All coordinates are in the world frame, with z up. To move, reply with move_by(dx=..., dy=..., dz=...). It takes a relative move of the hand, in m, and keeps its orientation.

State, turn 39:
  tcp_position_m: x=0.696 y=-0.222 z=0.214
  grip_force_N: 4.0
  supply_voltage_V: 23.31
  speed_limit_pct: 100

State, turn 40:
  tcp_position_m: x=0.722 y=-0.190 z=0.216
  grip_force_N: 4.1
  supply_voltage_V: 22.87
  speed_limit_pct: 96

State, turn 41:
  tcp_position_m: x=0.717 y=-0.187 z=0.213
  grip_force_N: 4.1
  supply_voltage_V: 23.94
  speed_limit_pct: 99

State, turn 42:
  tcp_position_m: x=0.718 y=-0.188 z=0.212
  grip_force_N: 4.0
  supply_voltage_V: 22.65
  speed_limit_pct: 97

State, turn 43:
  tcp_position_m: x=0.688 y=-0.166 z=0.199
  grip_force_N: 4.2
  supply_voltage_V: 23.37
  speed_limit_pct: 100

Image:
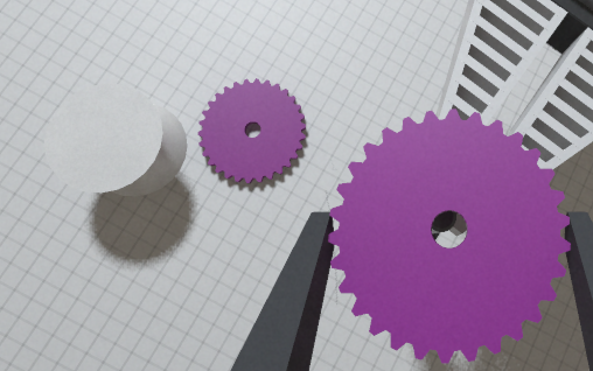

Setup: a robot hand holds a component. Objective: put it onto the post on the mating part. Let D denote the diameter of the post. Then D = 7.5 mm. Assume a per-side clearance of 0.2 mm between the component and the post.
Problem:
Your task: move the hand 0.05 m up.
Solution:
move_by(dx=0.000, dy=0.000, dz=0.050)
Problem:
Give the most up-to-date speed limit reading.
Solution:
100%
